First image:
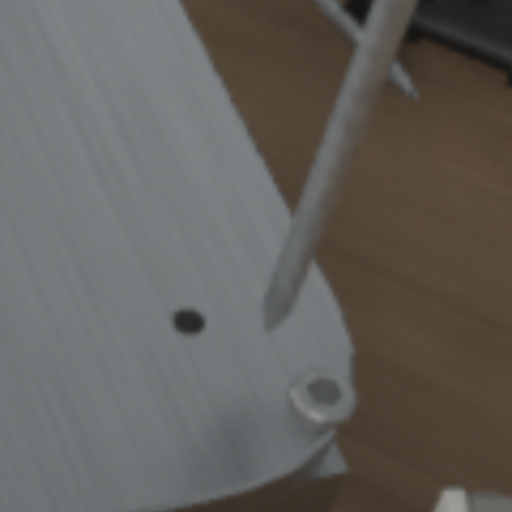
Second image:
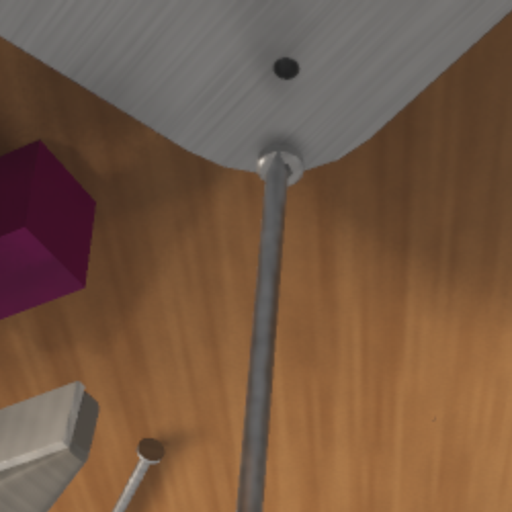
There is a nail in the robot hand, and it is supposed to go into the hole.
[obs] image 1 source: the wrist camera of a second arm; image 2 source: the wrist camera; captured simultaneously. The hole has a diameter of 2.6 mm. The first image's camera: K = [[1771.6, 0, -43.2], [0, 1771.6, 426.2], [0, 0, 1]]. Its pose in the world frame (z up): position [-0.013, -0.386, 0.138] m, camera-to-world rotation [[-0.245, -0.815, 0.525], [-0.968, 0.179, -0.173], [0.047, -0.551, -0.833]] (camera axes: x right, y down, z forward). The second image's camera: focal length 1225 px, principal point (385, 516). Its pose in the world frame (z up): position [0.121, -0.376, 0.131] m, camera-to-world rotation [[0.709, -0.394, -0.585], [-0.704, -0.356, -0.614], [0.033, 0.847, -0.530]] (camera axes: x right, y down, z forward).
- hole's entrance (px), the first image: (188, 321)
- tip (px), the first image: (267, 331)
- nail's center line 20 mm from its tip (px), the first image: (333, 161)
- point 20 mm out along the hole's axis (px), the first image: (234, 144)
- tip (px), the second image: (278, 151)
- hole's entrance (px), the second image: (286, 68)
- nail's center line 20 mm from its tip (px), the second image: (266, 307)
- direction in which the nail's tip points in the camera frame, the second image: [0.02, -0.87, 0.49]
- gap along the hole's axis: 4.6 mm
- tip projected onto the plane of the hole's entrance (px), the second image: (279, 120)
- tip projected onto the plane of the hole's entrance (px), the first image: (256, 368)
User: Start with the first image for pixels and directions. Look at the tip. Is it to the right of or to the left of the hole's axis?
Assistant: right
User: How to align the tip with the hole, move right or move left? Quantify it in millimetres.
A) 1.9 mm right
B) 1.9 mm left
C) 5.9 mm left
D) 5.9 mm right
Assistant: C
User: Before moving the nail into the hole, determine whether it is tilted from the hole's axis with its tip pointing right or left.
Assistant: left
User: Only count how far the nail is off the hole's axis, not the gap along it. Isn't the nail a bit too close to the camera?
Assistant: Yes
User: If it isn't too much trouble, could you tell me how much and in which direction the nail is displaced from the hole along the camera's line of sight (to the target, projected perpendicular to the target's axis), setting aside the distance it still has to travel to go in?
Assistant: 2.6 mm toward the camera
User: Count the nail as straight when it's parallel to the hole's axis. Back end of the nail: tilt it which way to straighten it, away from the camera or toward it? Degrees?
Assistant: Away from the camera, 3°
